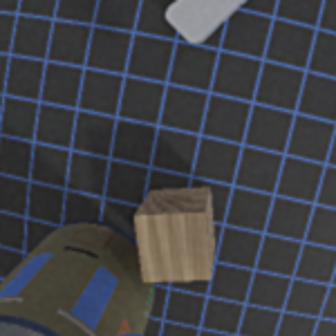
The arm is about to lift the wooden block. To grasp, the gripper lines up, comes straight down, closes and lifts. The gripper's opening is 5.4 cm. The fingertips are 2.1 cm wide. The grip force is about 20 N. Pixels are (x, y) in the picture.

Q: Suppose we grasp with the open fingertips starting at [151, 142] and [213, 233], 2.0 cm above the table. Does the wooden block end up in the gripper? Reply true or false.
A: false
